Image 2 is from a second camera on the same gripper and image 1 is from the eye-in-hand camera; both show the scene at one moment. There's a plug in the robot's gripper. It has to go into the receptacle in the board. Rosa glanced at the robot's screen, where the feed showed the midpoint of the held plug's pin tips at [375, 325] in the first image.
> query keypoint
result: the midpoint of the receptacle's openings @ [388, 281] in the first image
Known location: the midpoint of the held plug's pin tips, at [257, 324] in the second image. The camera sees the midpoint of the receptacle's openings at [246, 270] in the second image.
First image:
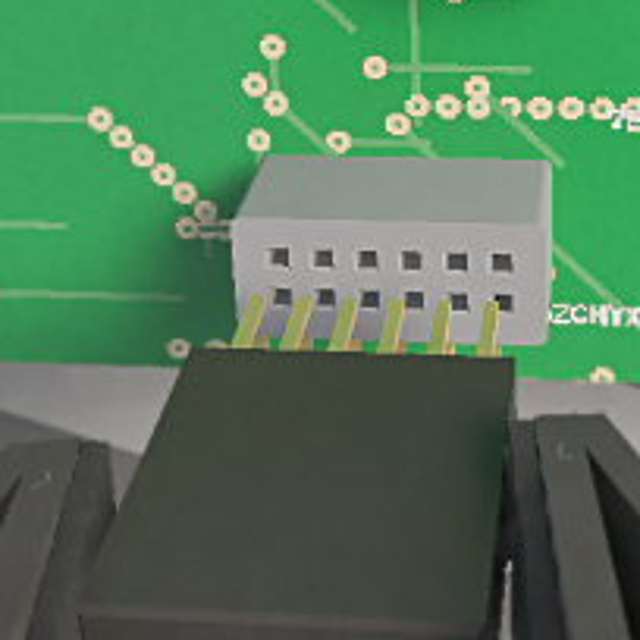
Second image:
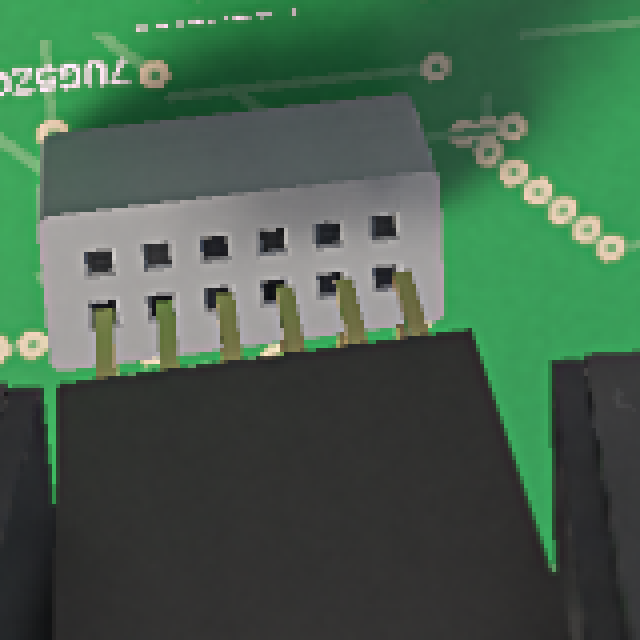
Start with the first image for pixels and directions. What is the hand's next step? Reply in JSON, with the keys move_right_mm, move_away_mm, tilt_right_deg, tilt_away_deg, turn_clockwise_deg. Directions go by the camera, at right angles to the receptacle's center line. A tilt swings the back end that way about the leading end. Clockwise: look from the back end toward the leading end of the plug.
{"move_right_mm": 0.1, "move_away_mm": 0.0, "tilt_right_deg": 0, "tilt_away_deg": 0, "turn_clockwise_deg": 0}
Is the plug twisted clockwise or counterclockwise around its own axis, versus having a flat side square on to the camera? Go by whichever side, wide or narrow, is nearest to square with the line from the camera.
Counterclockwise
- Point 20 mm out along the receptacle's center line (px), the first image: [327, 513]
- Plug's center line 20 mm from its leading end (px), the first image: [307, 584]
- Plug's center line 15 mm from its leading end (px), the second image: [291, 549]
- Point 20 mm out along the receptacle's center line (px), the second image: [290, 561]
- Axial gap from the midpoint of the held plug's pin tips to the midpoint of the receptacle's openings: 4.5 mm
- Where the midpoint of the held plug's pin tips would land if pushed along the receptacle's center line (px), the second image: [248, 269]
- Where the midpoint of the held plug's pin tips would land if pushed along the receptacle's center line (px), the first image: [387, 281]
